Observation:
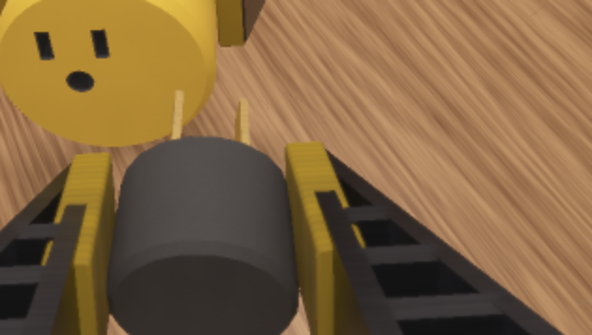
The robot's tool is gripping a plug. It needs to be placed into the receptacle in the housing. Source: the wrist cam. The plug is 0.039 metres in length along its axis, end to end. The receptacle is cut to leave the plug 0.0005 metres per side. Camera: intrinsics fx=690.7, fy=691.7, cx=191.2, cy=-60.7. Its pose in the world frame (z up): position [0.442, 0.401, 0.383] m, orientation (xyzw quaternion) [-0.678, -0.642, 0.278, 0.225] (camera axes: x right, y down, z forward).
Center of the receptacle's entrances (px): [76, 62]
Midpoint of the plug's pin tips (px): [205, 123]
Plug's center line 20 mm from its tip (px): [203, 206]
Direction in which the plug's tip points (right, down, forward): [0.04, -0.52, 0.85]
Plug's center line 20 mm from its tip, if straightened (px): [203, 207]
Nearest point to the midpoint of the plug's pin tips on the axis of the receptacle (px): [60, 121]
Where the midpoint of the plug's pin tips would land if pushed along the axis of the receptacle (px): [207, 63]
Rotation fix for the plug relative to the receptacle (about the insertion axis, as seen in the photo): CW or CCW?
CCW
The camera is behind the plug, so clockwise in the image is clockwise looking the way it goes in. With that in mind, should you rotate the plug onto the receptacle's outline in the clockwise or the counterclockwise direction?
Rotate it in the counterclockwise direction.
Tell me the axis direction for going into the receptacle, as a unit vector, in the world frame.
[-0.96, 0.03, -0.29]
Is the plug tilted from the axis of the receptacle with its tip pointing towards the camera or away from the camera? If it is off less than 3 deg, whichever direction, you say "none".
none
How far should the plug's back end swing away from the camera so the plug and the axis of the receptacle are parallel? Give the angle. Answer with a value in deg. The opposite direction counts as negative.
+1
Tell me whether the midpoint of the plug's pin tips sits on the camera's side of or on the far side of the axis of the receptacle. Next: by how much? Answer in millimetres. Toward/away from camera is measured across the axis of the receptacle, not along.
5.1 mm to the camera's side
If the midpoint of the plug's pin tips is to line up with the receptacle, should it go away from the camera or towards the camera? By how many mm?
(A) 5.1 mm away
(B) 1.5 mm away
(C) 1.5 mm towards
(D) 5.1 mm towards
A
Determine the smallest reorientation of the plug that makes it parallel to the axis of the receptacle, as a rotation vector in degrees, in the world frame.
[0, 1, 0]
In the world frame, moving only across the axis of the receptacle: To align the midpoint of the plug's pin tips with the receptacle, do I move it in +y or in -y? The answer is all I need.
-y
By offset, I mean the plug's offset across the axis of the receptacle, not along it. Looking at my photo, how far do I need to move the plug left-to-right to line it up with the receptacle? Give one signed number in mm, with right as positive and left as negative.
-29.4 mm
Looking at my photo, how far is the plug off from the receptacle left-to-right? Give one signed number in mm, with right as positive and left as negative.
+29.4 mm
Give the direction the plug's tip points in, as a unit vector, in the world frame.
[-0.95, 0.03, -0.30]
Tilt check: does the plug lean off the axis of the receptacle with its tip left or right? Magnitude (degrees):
0 deg
